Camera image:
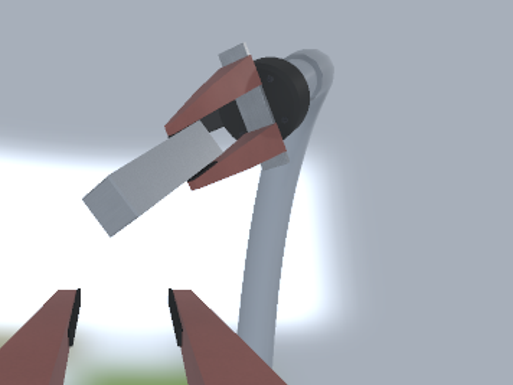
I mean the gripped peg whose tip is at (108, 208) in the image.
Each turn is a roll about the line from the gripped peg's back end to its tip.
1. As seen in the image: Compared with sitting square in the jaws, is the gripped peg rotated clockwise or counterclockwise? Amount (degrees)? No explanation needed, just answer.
counterclockwise, 16°
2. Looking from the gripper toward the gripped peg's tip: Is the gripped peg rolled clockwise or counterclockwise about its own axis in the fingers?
clockwise
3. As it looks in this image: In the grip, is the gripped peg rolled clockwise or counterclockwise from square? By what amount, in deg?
counterclockwise, 16°
